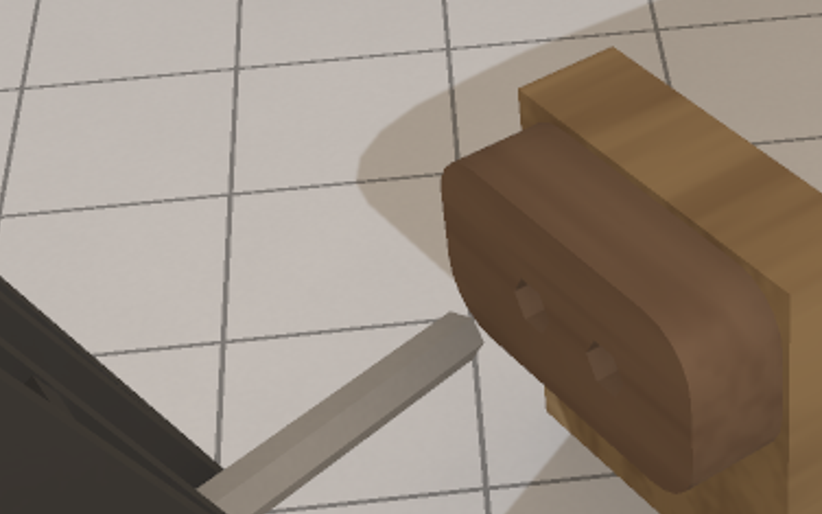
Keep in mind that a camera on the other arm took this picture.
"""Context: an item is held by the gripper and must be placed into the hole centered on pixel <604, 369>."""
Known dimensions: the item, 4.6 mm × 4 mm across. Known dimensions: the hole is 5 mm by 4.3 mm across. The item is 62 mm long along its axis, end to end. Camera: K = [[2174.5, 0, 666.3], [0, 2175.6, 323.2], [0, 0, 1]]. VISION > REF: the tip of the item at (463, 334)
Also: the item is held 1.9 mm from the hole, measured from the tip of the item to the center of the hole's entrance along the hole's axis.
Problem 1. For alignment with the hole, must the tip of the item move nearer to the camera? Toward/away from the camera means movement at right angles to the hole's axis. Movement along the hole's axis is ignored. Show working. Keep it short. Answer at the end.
Tip at (463, 334), hole at (604, 369)
Gap along the axis ≈ 1.9 mm
Pushed straight in, it lands at (481, 325)
Its miss has a component of 89.5 px further from the camera
Scale that way ≈ 4.87 px/mm
Offset = 89.5 / 4.87 = 18.4 mm
Answer: yes
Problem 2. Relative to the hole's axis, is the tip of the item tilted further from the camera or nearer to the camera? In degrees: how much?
26 degrees further
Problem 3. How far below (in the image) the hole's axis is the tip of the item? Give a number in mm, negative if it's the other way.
-7.9
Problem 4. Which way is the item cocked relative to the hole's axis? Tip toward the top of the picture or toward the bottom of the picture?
up
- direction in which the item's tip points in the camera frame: [0.47, -0.39, 0.79]
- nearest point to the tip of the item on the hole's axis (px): (585, 379)
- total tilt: 27 degrees
